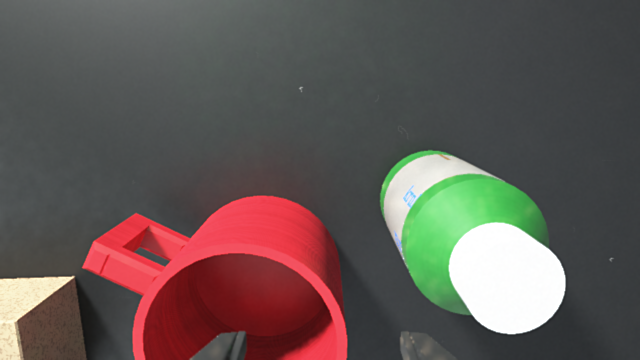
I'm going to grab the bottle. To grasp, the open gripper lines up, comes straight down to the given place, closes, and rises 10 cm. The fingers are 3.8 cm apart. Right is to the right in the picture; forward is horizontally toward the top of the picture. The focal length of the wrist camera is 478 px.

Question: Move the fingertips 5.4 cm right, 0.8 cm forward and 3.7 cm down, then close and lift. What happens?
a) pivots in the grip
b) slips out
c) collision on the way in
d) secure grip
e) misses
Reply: d

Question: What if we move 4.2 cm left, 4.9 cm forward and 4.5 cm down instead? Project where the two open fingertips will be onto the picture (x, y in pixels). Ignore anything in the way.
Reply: (133, 128) and (251, 128)

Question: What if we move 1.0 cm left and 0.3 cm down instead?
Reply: (210, 334) and (360, 334)
